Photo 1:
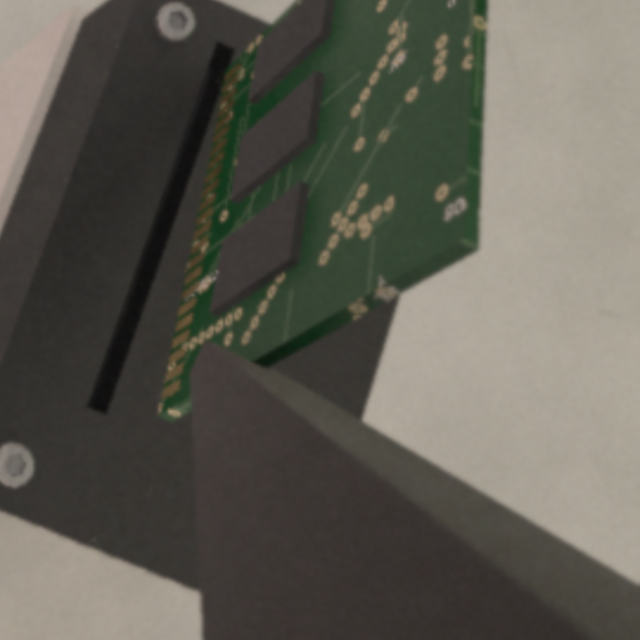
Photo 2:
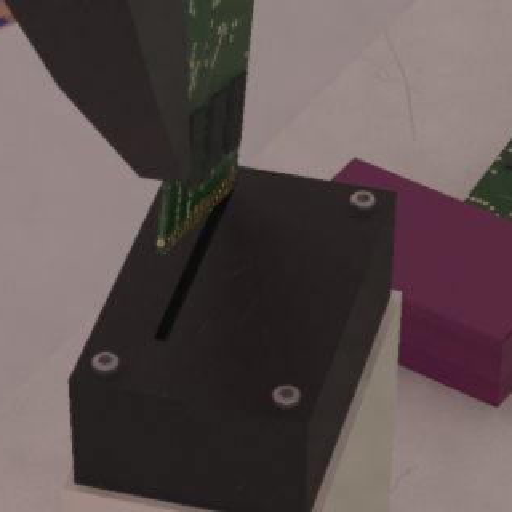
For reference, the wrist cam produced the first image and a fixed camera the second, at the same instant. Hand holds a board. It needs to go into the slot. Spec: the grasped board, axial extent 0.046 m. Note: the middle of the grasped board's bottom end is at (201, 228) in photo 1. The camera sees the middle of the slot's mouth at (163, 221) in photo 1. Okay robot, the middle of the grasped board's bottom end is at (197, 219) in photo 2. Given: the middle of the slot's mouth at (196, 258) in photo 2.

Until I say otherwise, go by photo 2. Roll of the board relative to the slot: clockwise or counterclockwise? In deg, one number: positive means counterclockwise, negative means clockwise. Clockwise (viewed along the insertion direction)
-1

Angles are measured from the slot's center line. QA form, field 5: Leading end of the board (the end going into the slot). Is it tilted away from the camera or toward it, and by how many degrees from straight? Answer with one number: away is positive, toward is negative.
-21°

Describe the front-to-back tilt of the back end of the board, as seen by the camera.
Leaning away from the camera

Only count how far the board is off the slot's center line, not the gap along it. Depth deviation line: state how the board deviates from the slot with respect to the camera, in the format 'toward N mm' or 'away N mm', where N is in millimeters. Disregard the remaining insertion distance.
toward 1.5 mm

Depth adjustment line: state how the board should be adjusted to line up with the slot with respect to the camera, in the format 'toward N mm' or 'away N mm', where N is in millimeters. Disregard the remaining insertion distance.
away 1.5 mm

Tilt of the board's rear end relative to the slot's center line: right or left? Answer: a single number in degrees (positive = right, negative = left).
6

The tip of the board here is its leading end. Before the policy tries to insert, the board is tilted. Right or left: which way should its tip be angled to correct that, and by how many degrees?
Right, 6 degrees
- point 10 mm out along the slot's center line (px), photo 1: (197, 215)
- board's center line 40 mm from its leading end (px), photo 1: (433, 40)
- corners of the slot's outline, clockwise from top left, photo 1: (217, 40), (235, 49), (106, 415), (86, 407)
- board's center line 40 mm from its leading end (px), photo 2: (217, 9)
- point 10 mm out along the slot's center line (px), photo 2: (195, 217)
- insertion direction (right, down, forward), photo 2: [0.03, 0.69, 0.73]
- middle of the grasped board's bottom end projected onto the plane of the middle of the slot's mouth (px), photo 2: (197, 263)
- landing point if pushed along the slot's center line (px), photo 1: (165, 234)

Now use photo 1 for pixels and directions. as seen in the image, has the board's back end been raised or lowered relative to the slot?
it's been raised.

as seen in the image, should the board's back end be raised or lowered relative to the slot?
it should be lowered.
